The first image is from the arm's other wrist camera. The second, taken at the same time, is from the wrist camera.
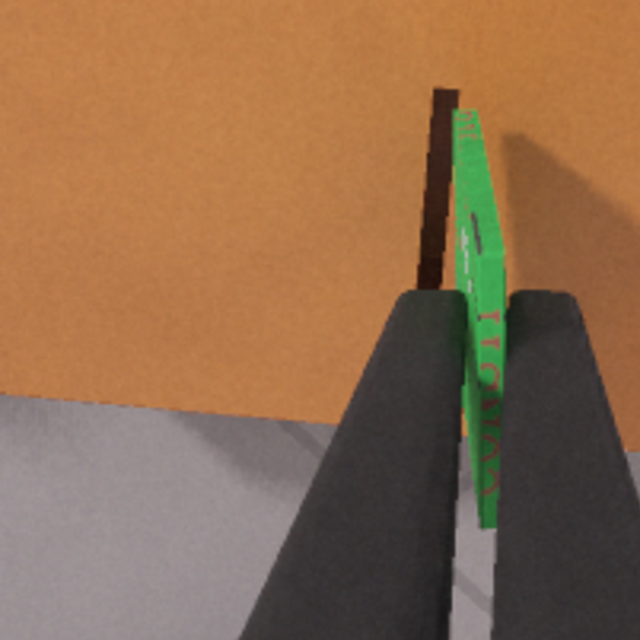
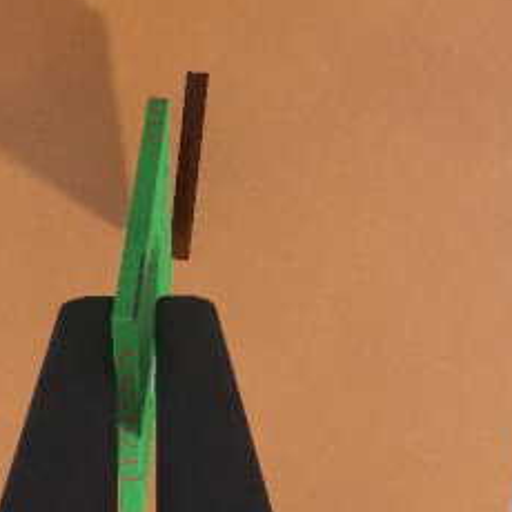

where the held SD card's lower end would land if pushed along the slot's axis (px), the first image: (468, 212)
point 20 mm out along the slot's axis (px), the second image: (193, 284)
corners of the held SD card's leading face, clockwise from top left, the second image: (148, 95), (168, 96), (172, 275), (153, 274)
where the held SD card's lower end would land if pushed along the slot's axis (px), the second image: (160, 166)
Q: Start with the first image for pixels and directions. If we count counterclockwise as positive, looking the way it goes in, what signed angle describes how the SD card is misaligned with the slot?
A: 5.5°
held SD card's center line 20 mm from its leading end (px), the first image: (481, 329)
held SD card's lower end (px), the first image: (466, 234)
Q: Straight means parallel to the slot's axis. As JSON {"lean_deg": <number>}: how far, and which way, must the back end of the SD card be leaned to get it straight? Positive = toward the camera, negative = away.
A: {"lean_deg": -5.3}
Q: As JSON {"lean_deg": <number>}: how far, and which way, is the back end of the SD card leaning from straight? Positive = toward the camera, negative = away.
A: {"lean_deg": 5.3}
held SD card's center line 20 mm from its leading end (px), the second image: (142, 323)
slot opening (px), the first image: (435, 208)
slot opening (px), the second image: (187, 168)
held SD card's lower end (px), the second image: (160, 188)
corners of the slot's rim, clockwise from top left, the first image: (433, 87), (459, 89), (438, 322), (413, 320)
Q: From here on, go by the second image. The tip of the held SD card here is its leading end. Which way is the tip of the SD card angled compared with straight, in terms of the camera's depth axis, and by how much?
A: Toward the camera, 4.7°
